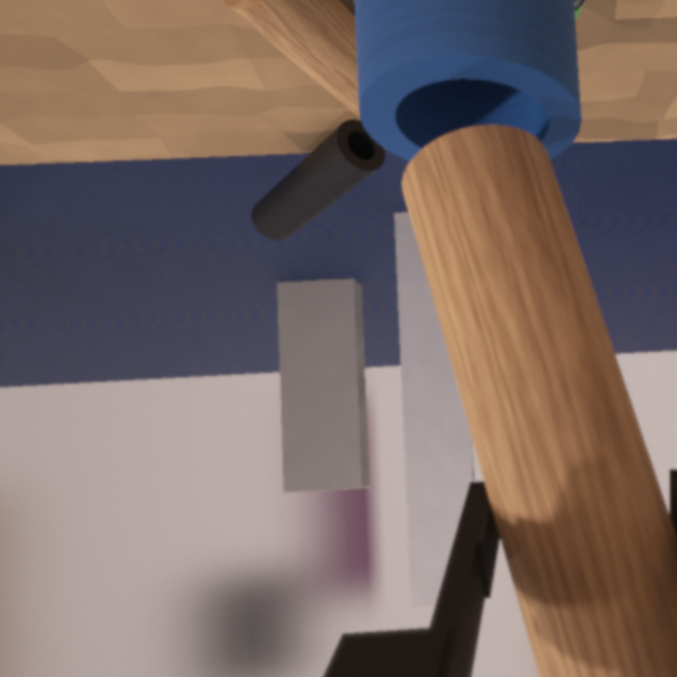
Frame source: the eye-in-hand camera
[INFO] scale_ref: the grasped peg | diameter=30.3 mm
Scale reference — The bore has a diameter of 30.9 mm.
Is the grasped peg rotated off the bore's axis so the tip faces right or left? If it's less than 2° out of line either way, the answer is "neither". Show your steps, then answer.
Tip at (477, 177)
50 mm back along its center line: (547, 404)
If it were straight, that would be at (490, 421)
The difference has a component of 56.2 px right
At about 5.19 px/mm, that's 56.2 / 5.19 = 10.8 mm
Its back end leans asin(10.8 / 50) = 12° that way, so its tip points left
Answer: left
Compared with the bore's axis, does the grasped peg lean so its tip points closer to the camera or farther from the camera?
farther
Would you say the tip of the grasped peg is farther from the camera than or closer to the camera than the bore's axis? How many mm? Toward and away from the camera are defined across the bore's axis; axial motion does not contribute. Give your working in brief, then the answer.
Tip at (477, 177), bore at (473, 124)
Gap along the axis ≈ 11.2 mm
Pushed straight in, it lands at (474, 124)
Its miss has a component of 0.4 px farther from the camera
Scale that way ≈ 2.61 px/mm
Offset = 0.4 / 2.61 = 0.2 mm
Answer: farther, 0.2 mm
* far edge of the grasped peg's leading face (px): (482, 219)
